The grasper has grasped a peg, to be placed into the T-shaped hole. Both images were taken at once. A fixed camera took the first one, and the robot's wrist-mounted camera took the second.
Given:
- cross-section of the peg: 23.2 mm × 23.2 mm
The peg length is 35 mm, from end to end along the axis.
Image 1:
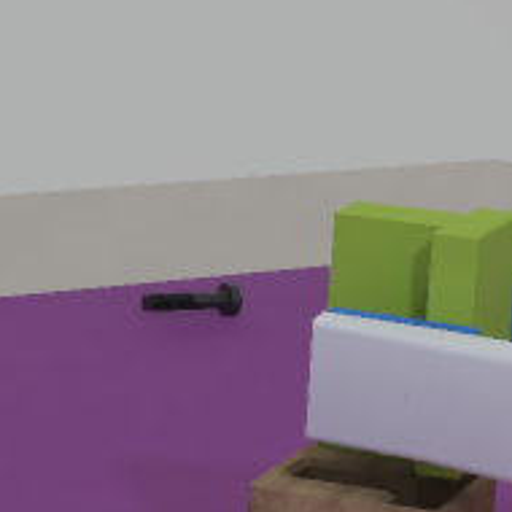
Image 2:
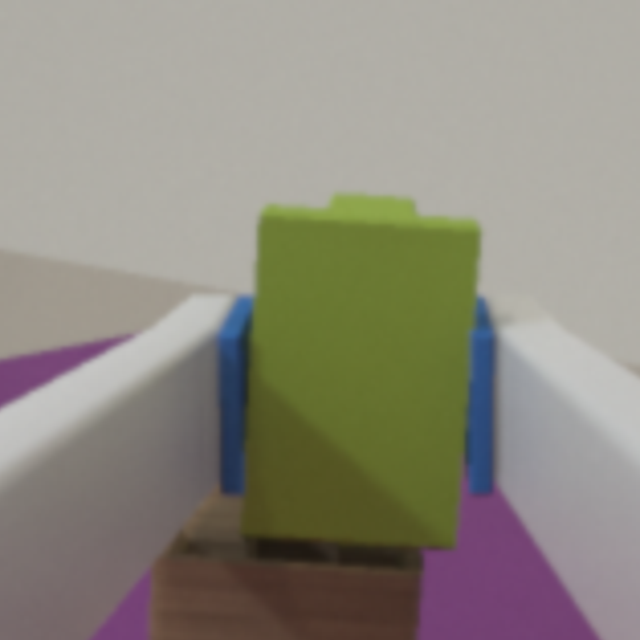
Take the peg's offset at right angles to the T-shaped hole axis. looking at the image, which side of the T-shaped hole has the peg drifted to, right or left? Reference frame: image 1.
right
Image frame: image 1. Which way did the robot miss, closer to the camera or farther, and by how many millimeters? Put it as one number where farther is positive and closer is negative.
+6 mm
